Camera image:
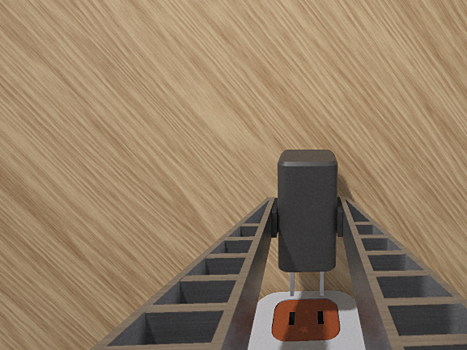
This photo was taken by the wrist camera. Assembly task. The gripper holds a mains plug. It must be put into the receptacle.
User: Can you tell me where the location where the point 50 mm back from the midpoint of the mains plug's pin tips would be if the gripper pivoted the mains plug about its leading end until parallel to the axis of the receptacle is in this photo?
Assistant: [307, 181]
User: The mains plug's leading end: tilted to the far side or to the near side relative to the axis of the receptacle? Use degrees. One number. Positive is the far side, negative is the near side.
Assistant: 0
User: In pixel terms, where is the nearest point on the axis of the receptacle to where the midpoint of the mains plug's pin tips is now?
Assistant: [306, 291]
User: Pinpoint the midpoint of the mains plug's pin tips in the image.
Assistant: [307, 291]
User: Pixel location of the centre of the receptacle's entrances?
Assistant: [306, 317]
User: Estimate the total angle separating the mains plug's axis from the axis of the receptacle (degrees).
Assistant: 0 deg
